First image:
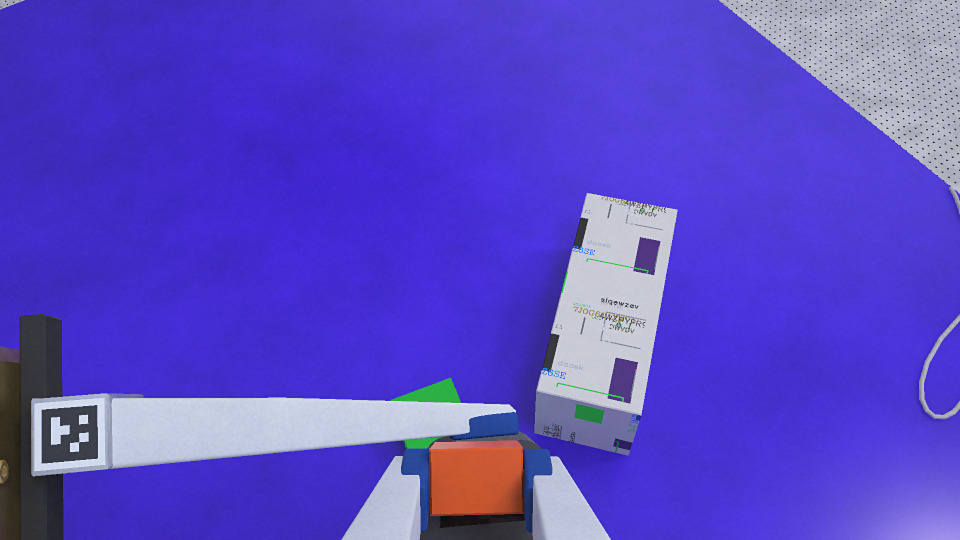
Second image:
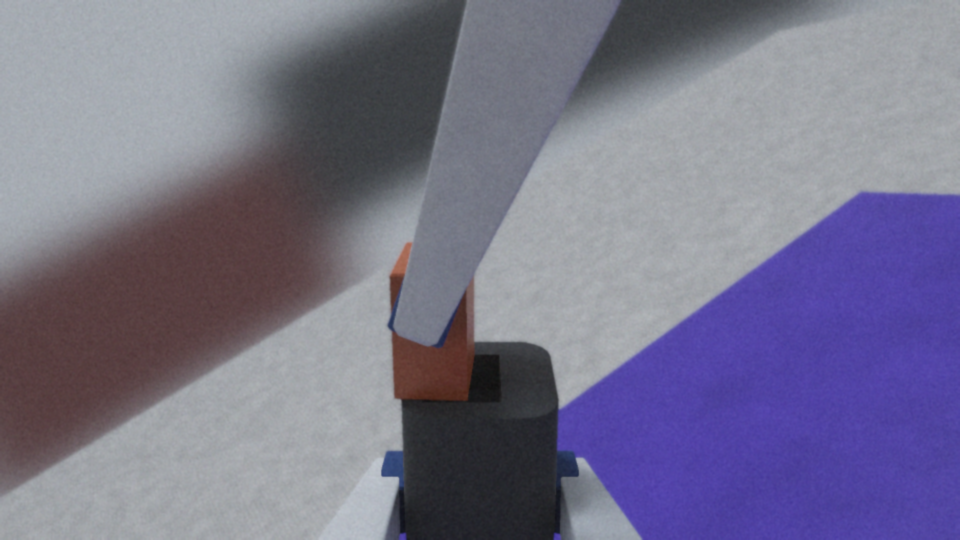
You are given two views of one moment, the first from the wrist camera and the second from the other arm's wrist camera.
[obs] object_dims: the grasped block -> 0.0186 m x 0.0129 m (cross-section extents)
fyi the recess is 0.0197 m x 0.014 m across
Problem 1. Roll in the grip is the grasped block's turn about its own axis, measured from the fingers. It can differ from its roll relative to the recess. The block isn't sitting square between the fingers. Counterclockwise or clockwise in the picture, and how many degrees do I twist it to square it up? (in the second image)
Clockwise, 2°

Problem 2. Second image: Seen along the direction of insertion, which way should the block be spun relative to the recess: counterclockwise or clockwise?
It should be spun counterclockwise.

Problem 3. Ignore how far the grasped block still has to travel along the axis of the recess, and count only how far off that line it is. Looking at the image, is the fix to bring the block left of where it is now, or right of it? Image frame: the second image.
The fix is to bring it right.

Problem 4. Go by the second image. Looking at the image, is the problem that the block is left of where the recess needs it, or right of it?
It's left of it.
